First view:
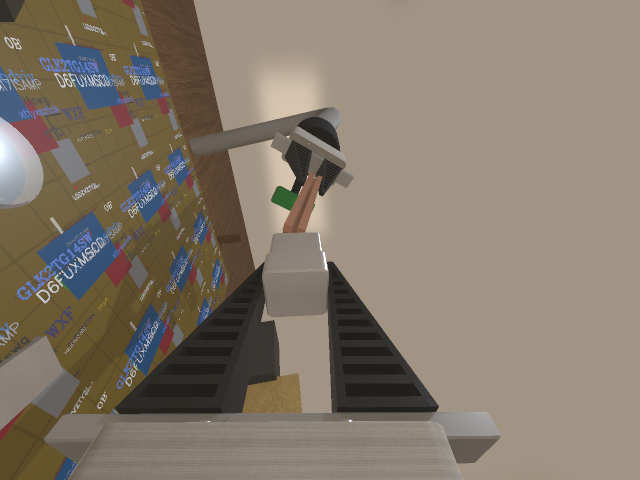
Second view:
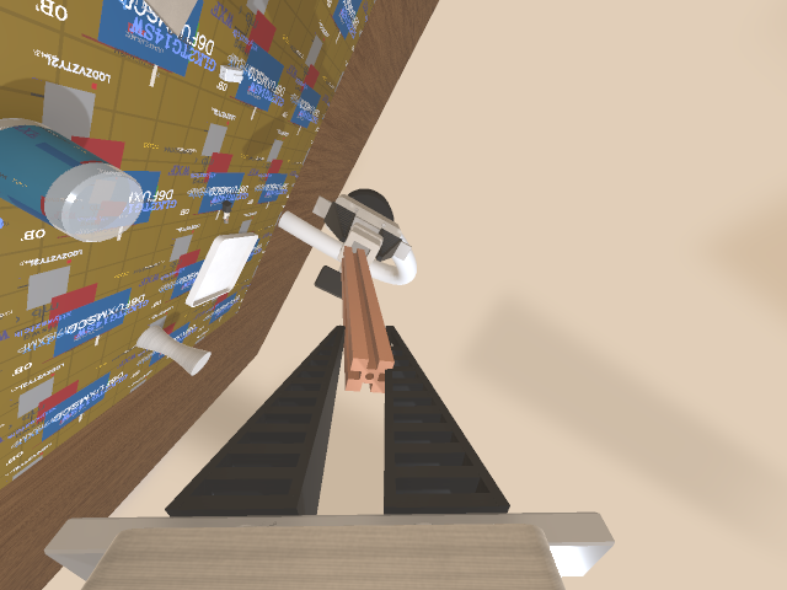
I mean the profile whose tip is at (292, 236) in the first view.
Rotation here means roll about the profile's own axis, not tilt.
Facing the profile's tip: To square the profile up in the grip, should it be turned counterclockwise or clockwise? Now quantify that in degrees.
13 degrees clockwise
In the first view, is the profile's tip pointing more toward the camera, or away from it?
Toward
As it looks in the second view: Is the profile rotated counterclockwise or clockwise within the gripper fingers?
Clockwise
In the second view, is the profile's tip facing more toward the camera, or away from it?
Away
